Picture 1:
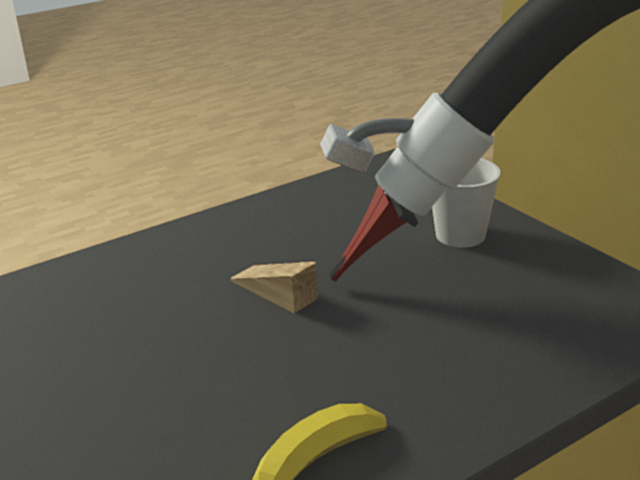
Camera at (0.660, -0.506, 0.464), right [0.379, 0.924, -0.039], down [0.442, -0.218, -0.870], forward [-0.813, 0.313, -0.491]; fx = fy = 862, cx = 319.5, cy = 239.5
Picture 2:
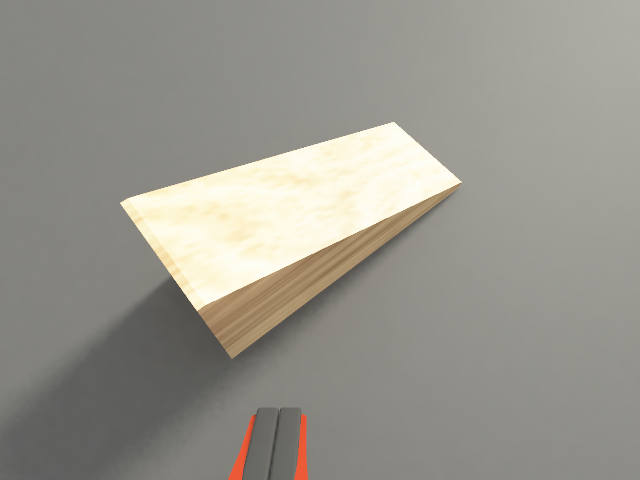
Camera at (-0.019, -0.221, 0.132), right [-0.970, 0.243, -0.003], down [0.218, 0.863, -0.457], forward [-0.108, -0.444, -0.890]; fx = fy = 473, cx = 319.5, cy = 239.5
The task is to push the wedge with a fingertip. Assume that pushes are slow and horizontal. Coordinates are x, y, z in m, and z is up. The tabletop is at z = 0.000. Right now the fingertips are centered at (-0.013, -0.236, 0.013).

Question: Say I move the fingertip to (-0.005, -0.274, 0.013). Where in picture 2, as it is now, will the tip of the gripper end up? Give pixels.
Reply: (221, 284)

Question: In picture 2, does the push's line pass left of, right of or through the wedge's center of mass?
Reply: Left of it

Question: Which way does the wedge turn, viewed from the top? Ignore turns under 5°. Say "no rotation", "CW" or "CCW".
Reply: CW

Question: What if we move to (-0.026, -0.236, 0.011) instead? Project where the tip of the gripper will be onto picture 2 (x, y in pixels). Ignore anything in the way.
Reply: (333, 406)
